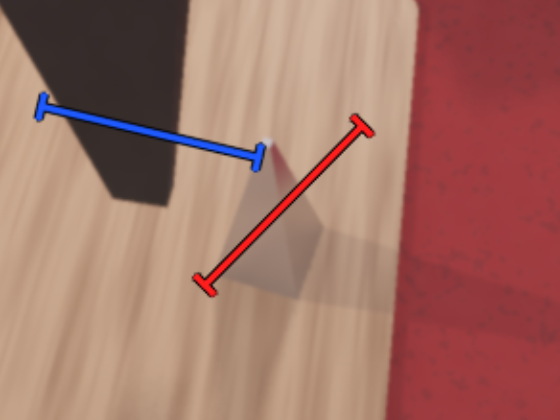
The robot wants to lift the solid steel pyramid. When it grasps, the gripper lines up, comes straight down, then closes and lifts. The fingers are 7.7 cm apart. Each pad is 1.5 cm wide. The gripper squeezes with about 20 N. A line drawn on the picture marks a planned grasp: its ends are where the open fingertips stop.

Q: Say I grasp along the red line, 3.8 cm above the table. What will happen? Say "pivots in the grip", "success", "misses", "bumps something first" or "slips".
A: success
